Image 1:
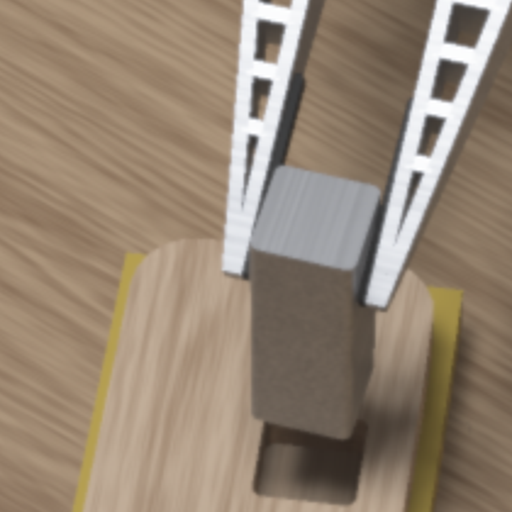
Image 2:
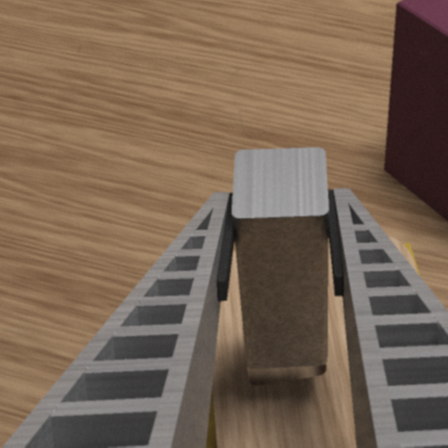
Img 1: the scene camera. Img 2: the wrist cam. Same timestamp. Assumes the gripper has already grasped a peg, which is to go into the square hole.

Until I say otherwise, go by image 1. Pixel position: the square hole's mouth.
(310, 457)

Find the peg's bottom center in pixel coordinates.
(313, 388)

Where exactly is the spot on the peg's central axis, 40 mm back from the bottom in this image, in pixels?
(315, 244)

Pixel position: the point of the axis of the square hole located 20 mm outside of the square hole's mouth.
(309, 389)

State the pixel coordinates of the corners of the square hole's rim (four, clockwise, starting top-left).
(265, 408), (369, 420), (355, 507), (250, 494)

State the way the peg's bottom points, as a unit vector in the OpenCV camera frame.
[-0.01, 0.59, 0.81]

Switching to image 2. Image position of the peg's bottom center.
(286, 332)

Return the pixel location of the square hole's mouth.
(283, 346)

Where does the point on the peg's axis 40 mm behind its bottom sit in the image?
(281, 207)

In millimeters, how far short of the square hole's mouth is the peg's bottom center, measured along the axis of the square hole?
13.0 mm

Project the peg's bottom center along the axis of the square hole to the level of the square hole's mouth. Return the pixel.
(287, 366)

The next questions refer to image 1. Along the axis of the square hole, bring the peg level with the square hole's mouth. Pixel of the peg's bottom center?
(313, 432)

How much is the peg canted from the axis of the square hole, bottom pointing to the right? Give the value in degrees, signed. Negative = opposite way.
-0.6

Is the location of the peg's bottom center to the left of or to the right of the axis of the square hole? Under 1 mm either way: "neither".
neither

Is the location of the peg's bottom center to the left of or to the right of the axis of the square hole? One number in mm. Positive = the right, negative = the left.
+0.6

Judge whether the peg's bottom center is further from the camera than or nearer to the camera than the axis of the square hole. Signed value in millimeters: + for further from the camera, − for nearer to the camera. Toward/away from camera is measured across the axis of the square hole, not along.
+5.1

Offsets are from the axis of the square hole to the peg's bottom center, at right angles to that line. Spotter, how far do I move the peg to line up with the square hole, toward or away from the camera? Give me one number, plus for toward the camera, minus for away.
+5.1 mm

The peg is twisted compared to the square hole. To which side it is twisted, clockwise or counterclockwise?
Clockwise

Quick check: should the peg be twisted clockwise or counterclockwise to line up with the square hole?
counterclockwise

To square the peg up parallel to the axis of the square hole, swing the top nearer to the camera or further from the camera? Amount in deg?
nearer, 0.1°
